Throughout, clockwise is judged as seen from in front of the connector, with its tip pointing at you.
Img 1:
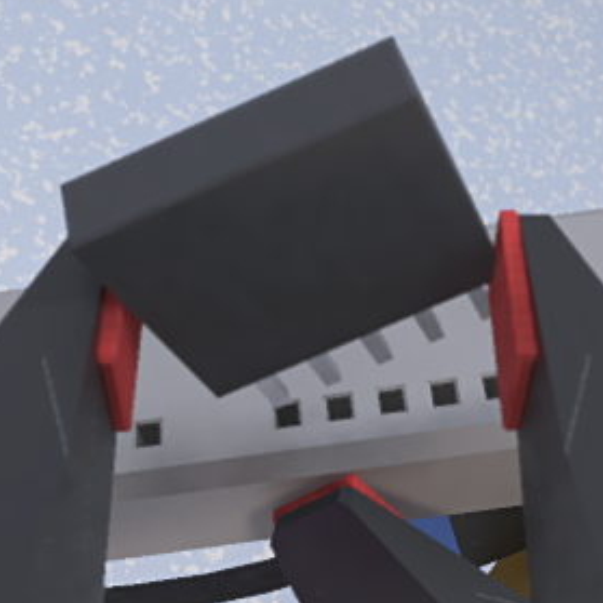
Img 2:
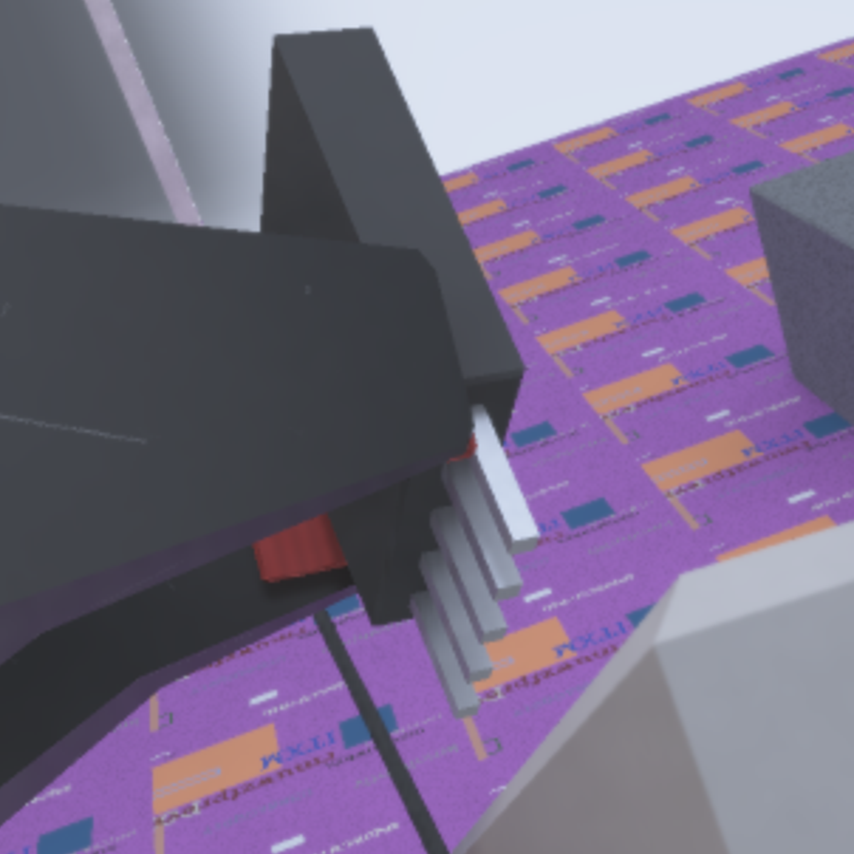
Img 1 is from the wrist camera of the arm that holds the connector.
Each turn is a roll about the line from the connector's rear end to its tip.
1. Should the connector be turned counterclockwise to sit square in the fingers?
Yes

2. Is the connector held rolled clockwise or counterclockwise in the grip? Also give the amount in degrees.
Clockwise, 15°
